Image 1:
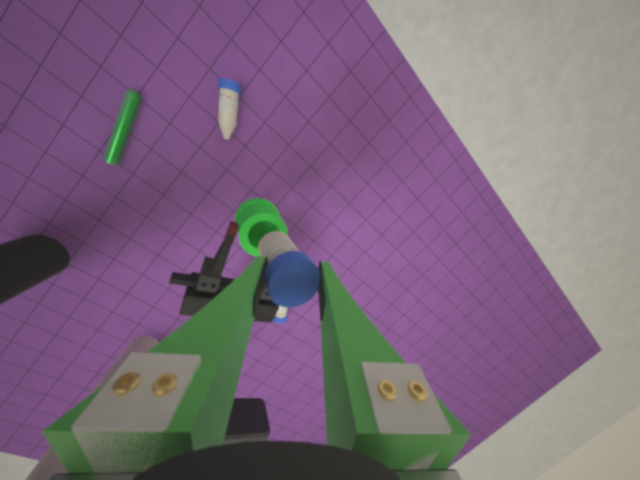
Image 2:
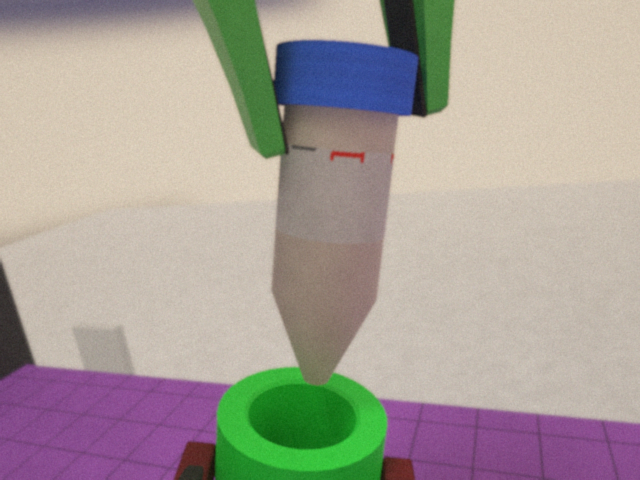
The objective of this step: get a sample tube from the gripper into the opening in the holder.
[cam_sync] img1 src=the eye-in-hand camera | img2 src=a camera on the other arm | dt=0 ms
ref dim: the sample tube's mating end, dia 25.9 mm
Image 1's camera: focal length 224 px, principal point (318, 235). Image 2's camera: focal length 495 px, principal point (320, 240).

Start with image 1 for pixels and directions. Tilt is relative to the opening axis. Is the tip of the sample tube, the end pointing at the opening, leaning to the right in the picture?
No
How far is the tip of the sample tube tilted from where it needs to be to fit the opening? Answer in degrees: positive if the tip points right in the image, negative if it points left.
-2°
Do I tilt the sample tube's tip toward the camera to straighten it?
Yes.
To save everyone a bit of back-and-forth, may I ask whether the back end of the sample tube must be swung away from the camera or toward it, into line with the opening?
Away
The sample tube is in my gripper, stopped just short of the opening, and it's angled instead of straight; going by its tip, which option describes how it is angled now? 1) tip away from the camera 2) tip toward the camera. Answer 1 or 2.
1
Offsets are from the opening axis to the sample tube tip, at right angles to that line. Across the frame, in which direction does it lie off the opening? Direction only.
right
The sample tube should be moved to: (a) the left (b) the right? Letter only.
a
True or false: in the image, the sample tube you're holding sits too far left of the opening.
False
